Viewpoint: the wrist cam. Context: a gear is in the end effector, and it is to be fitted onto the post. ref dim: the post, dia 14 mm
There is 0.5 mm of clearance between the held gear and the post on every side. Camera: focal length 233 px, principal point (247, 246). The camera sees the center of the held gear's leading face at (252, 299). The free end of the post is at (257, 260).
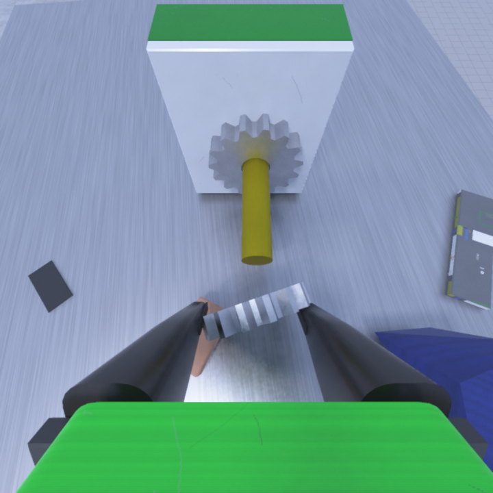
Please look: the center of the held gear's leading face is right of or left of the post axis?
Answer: left
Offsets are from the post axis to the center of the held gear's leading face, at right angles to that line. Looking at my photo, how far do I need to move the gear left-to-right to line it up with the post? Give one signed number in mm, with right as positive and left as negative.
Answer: +2 mm
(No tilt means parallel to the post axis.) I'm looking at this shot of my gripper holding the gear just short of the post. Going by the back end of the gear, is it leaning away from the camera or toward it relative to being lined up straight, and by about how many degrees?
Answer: Away from the camera, 9°
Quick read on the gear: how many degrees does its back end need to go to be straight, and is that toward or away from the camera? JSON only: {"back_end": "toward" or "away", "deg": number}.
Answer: {"back_end": "toward", "deg": 9}
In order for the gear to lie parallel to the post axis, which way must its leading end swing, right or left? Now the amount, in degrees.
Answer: right, 18°
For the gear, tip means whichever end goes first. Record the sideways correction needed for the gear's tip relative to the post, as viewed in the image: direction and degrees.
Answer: Right, 18°
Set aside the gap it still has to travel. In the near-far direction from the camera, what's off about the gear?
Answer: It's too far from the camera.
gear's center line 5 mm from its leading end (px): (255, 310)
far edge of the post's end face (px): (256, 265)
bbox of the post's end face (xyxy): [241, 255, 272, 265]
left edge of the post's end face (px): (241, 260)
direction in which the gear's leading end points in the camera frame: [-0.32, -0.92, 0.22]
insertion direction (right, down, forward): [0.00, -0.93, 0.37]
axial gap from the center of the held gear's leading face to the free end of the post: 15 mm
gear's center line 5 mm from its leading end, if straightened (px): (252, 310)
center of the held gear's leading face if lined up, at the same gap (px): (257, 295)
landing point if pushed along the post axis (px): (251, 267)
